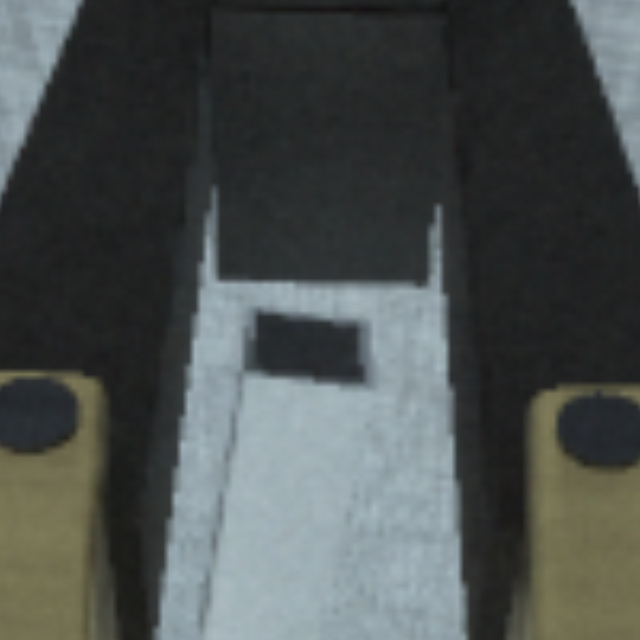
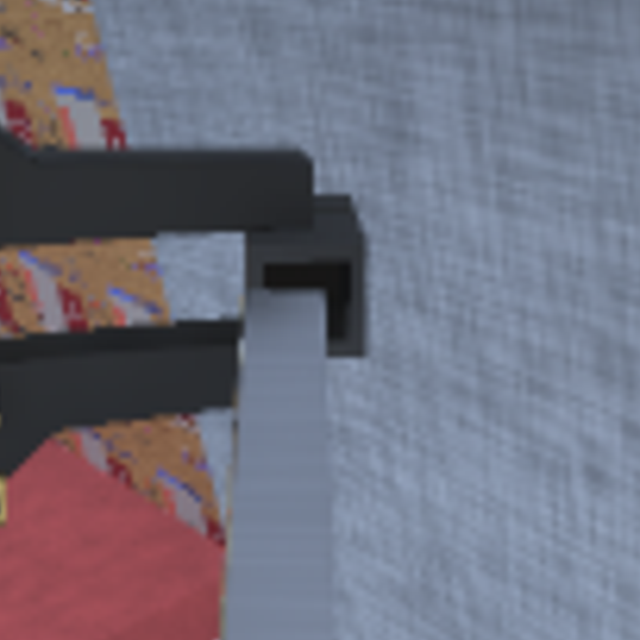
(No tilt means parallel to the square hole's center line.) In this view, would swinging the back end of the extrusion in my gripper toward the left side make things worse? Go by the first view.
Yes
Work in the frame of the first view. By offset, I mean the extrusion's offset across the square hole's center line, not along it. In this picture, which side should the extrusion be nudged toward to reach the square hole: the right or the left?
It should be nudged toward the right.
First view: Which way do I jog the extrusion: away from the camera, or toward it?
away
